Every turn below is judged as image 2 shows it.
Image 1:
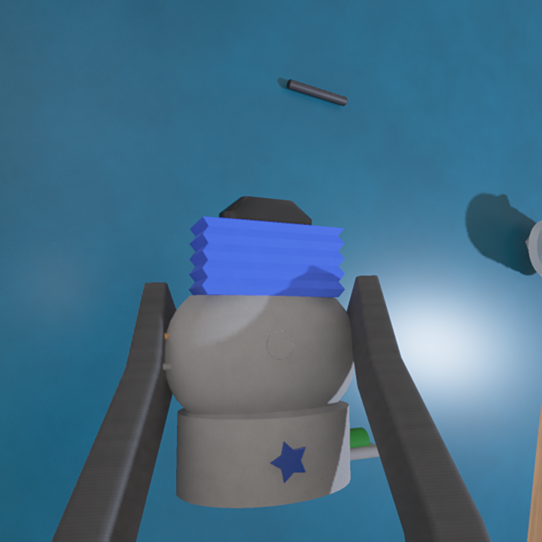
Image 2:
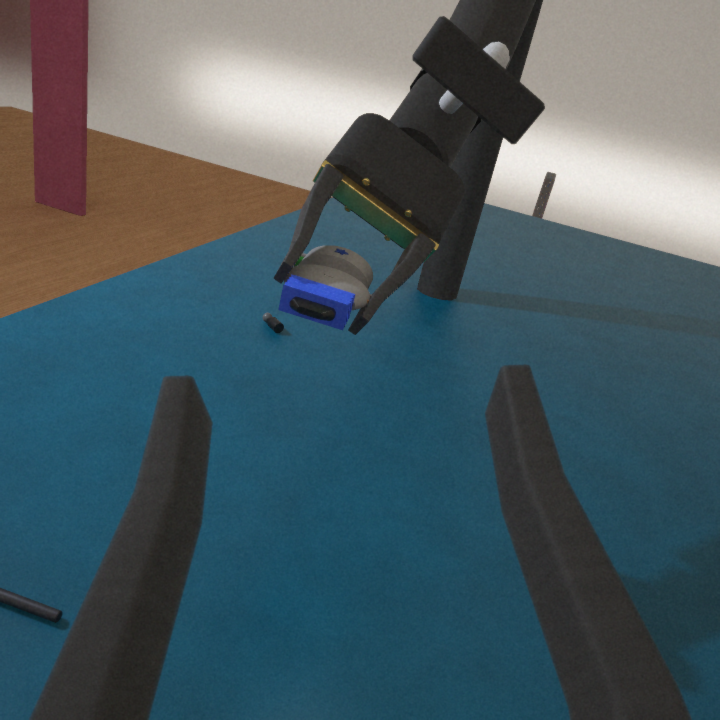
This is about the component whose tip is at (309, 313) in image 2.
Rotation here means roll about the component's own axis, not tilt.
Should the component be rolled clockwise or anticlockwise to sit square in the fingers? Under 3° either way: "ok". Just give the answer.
clockwise

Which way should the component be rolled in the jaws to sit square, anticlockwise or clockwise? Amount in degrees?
20° clockwise

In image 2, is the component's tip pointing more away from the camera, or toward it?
toward
